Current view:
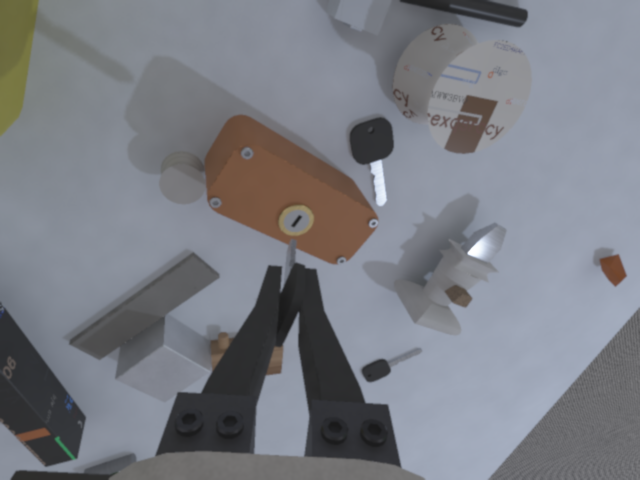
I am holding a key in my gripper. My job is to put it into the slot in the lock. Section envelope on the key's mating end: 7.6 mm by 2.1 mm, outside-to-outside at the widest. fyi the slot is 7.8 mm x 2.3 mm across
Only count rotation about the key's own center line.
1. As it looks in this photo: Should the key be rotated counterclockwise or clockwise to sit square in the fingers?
Counterclockwise
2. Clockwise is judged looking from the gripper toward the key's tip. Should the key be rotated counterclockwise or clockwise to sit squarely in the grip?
Counterclockwise
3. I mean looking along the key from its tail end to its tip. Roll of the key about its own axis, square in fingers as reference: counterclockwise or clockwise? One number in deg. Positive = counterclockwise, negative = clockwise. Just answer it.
-16.6
